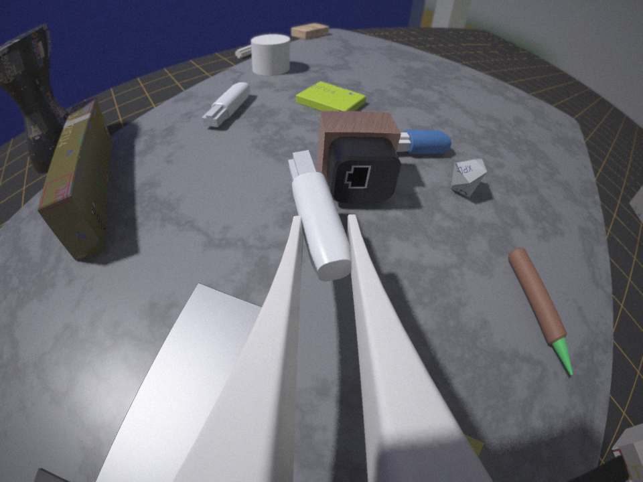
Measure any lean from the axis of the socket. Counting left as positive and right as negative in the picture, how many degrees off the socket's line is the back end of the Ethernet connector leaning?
-7°
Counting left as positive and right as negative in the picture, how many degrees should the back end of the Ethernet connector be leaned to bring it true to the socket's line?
7°
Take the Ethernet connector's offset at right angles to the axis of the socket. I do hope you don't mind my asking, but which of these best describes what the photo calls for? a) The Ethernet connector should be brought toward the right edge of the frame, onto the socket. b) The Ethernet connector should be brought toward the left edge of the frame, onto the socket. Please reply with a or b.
a
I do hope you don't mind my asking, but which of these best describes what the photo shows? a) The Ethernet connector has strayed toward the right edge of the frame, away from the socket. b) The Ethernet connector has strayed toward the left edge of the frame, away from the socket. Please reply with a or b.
b
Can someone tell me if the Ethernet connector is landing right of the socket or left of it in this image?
It's landing left of it.
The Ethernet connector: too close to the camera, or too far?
Too close
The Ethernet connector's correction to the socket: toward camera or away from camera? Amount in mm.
Away from camera, 17.2 mm.
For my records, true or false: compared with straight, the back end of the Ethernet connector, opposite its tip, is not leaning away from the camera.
False
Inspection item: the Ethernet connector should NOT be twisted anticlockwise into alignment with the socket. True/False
True
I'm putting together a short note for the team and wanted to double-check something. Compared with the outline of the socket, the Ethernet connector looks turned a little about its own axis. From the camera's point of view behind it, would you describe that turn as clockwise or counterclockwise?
Counterclockwise
